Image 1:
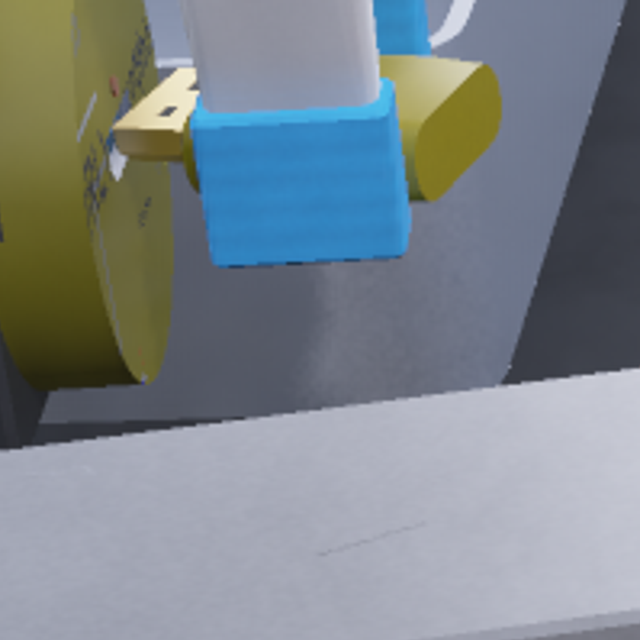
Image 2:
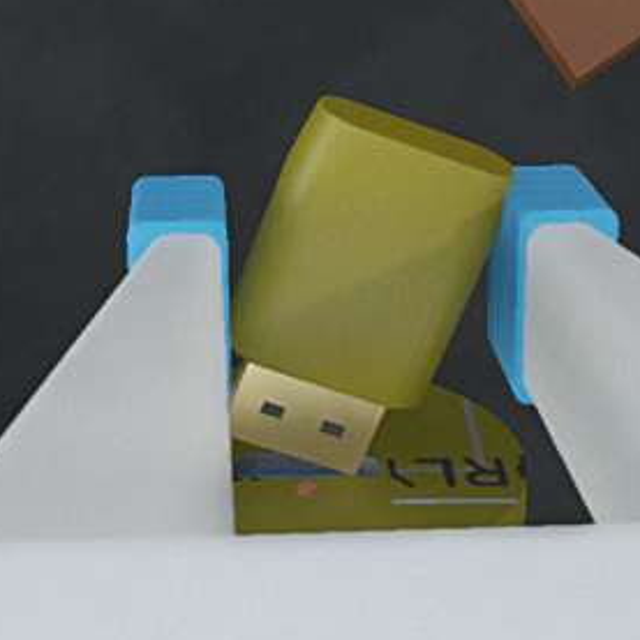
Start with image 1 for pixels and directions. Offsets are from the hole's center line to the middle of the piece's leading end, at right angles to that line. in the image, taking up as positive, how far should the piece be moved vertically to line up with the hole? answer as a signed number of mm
-1.7 mm

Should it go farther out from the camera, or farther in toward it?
Farther in toward the camera, 1.5 mm.

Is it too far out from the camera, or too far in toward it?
Too far out from the camera, 1.5 mm.

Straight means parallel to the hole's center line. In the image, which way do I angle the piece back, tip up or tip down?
Tip down

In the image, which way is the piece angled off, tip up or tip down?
Tip up

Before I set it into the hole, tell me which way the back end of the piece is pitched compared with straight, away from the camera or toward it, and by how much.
Toward the camera by 21°

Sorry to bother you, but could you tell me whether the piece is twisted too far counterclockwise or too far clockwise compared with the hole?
Counterclockwise

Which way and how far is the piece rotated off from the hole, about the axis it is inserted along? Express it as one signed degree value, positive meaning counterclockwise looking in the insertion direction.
+3°
